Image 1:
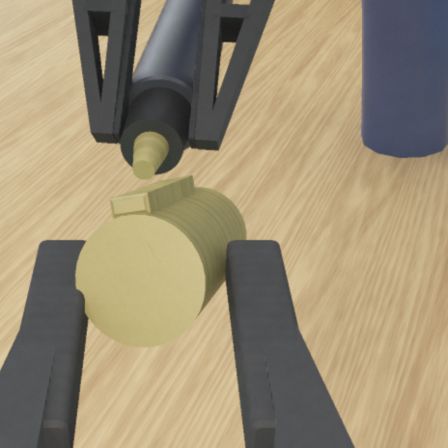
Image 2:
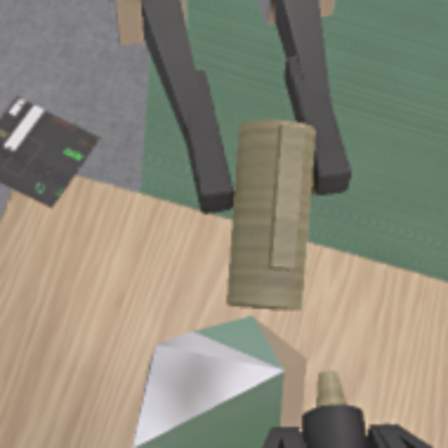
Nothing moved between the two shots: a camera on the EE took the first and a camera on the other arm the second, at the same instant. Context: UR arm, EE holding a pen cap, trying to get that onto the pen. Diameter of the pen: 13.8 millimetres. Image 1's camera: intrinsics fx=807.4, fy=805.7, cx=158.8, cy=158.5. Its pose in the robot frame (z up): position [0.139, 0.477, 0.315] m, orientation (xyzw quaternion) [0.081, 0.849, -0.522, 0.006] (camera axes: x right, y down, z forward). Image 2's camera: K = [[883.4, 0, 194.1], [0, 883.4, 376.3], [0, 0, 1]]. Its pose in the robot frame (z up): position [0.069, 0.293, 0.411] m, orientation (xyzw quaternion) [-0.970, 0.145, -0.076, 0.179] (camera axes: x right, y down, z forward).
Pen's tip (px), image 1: (143, 170)
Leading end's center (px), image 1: (198, 235)
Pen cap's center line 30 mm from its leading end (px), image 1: (155, 268)
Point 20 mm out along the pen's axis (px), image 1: (123, 230)
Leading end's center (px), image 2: (263, 307)
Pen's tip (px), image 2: (328, 374)
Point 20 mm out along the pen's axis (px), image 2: (319, 288)
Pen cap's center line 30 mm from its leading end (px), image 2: (274, 167)
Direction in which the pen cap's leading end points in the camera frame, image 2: [-0.07, 1.00, 0.04]
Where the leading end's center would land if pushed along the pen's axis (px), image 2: (268, 379)
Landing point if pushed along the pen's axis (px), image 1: (208, 183)

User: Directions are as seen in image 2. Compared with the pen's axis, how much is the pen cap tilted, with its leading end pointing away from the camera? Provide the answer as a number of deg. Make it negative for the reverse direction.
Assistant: 25

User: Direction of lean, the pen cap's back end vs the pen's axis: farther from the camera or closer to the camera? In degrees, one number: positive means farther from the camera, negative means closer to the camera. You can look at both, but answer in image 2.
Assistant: -25

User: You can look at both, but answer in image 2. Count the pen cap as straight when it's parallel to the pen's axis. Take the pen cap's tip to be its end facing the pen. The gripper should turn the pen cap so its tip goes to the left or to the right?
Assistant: So the tip goes to the right.

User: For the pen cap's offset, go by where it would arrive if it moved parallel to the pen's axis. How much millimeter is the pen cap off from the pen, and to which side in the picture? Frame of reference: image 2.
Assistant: 12.2 mm to the left

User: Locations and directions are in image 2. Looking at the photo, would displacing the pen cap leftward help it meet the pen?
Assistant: No
